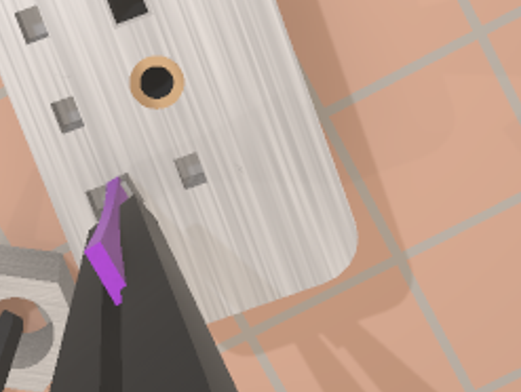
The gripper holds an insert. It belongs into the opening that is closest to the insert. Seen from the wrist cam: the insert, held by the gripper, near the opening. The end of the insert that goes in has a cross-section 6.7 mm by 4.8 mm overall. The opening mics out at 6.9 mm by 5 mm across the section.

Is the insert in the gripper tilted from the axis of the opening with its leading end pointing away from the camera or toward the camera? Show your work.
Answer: If it were straight, the insert would be seen about 23° from end-on
It's seen about 13° from end-on
Its rear end leans 23 - 13 = 10° toward the camera, so its leading end points away from the camera
So: away
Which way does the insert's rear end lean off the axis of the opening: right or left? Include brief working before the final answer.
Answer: Leading end at x=125, y=191
50 mm back along its center line: x=109, y=268
If it were straight, that would be at x=131, y=329
The difference has a component of 21.9 px left
At about 6.9 px/mm, that's 21.9 / 6.9 = 3.2 mm
Its rear end leans asin(3.2 / 50) = 4° that way, so its leading end points right
So: left
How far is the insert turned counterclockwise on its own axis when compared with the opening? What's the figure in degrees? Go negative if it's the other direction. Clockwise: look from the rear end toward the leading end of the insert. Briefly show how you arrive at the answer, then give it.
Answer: Across its leading end, its midline runs from x=115, y=197 to x=135, y=185
Matched to the opening, that would run from x=114, y=195 to x=136, y=188
So it's rolled about 11° counterclockwise
So: +11
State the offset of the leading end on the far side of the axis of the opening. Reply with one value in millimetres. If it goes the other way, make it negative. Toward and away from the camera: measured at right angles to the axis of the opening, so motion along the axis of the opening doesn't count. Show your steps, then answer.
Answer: Leading end at x=125, y=191, opening at x=102, y=202
Gap along the axis ≈ 0.8 mm
Pushed straight in, it lands at x=125, y=190
Its miss has a component of 12.2 px toward the camera
Scale that way ≈ 4.6 px/mm
Offset = 12.2 / 4.6 = 2.7 mm
So: -2.7
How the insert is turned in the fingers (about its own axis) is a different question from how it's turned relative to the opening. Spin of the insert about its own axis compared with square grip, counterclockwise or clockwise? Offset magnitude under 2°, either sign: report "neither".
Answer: clockwise
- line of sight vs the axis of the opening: 23°
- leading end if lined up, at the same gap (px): x=102, y=204
